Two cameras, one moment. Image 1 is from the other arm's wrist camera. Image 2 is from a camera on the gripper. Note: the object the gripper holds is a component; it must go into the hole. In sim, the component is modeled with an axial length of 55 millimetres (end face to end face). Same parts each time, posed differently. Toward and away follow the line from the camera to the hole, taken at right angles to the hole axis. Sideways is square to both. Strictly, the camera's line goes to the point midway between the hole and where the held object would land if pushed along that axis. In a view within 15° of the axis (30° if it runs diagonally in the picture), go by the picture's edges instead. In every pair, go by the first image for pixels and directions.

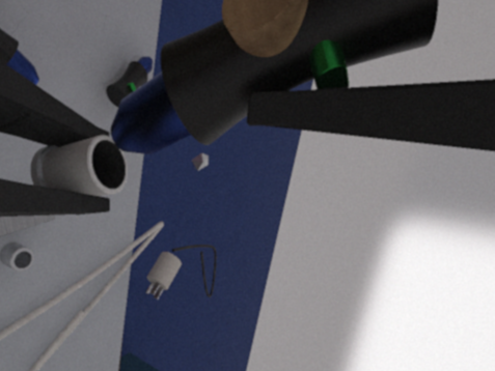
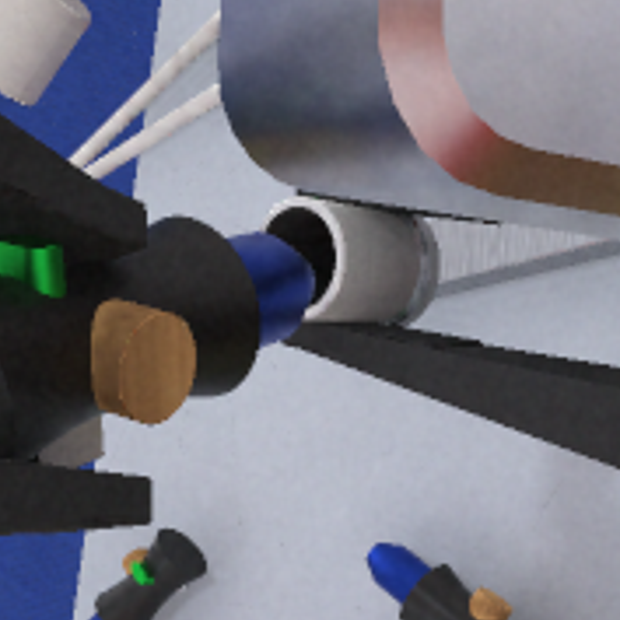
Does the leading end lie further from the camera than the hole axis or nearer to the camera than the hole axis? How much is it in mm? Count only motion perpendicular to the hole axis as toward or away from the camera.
nearer, 9.1 mm
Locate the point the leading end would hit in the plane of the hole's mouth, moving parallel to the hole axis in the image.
(82, 148)

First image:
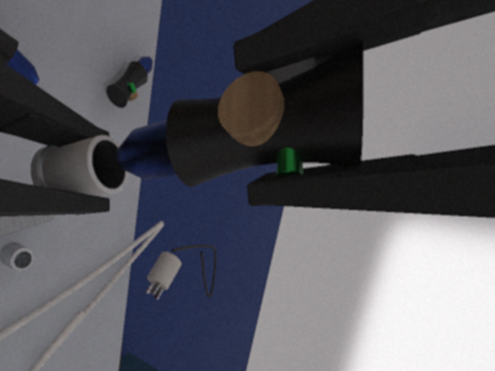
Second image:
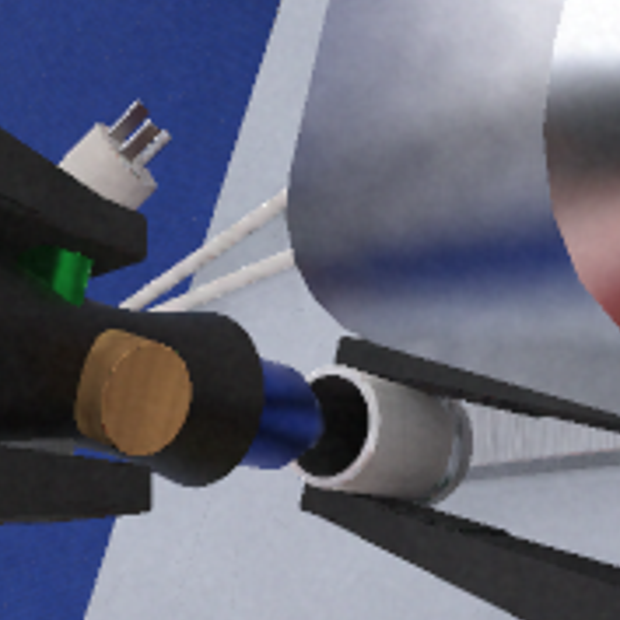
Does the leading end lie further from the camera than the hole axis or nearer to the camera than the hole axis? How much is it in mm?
nearer, 1.7 mm
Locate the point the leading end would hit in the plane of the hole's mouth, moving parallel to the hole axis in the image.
(105, 162)

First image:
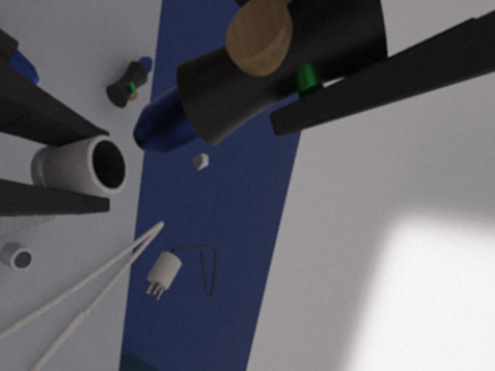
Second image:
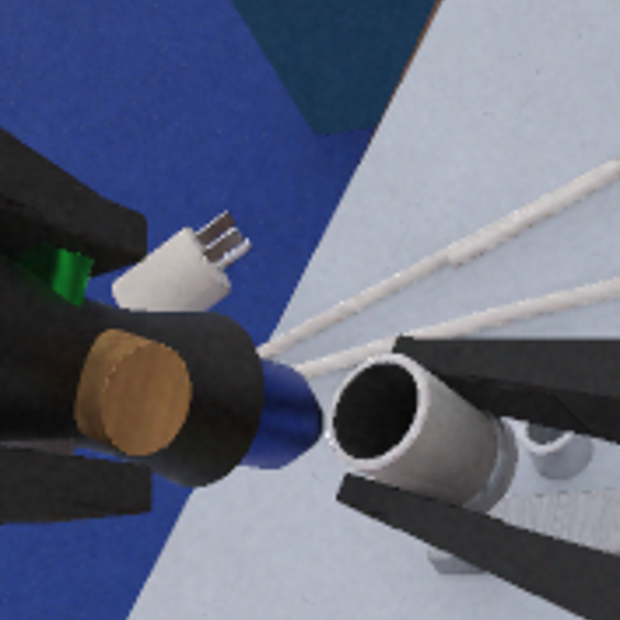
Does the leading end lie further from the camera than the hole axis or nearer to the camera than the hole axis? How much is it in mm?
further, 4.2 mm
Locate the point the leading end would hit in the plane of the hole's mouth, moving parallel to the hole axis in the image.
(114, 145)

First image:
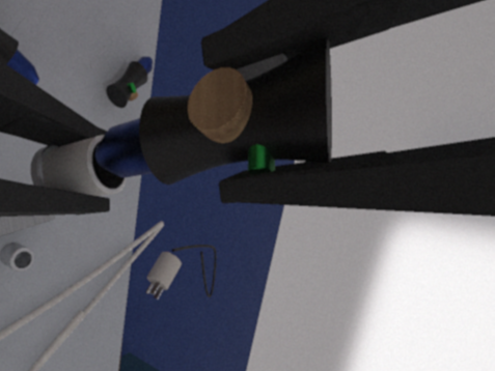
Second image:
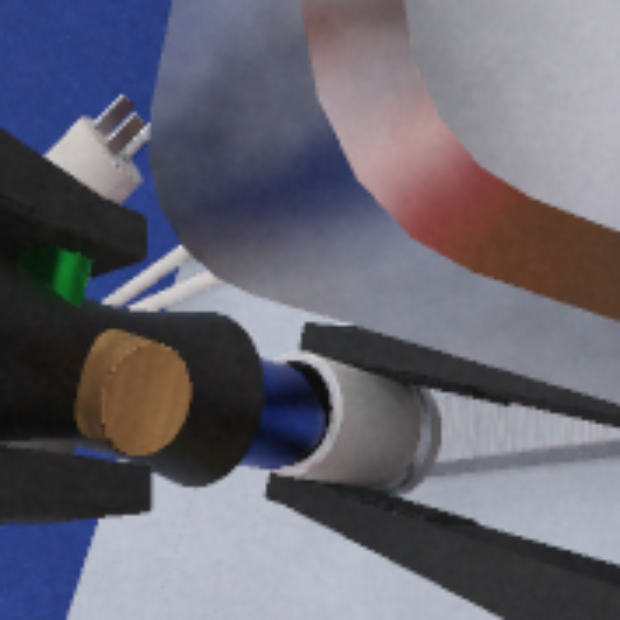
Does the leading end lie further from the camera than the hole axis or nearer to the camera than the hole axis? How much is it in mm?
nearer, 4.6 mm
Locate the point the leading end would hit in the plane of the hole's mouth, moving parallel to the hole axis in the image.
(97, 157)

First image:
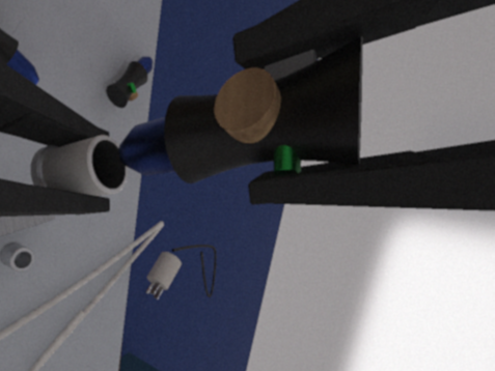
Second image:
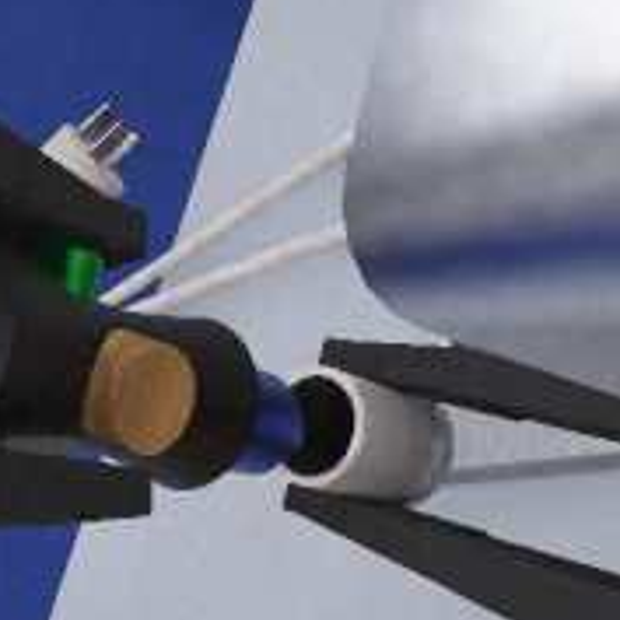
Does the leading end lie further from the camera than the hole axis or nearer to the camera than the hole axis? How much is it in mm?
nearer, 0.2 mm
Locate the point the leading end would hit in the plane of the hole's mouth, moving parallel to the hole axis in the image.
(107, 158)
